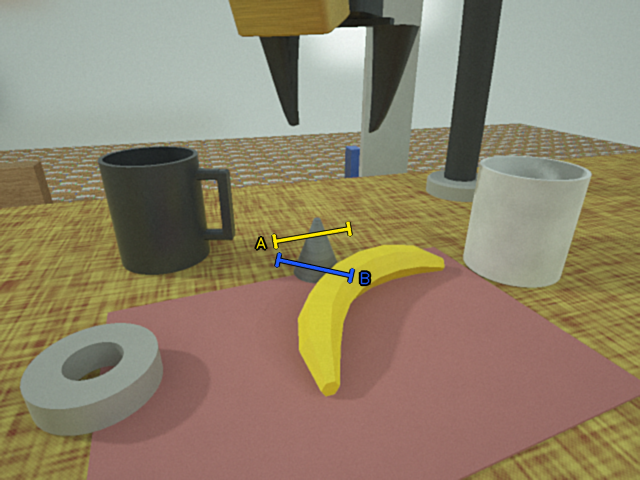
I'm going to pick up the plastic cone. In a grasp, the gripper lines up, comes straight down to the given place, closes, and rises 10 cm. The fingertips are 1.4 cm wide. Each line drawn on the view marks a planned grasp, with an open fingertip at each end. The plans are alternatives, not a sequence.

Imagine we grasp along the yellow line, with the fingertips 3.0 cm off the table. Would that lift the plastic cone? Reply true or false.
false

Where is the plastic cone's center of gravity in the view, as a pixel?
[317, 256]

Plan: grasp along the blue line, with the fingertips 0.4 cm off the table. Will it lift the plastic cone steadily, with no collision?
No.
